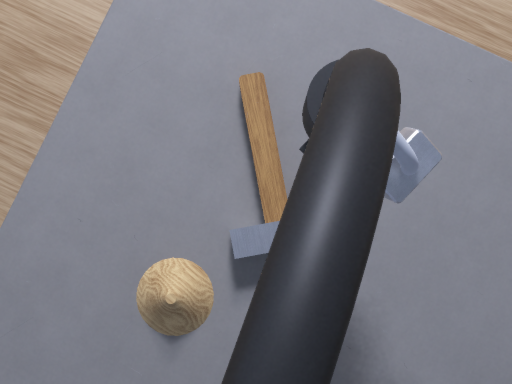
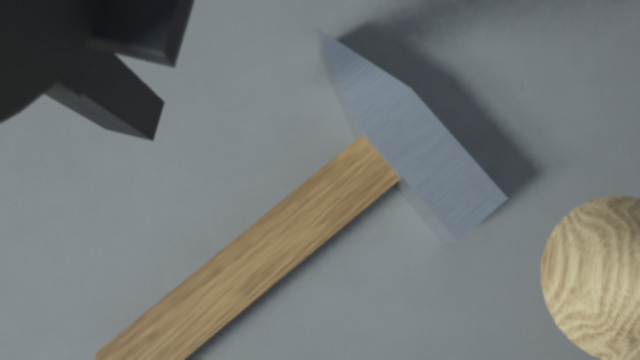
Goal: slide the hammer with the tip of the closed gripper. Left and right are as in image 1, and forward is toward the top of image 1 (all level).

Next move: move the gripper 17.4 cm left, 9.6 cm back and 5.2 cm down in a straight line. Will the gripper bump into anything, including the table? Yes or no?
No
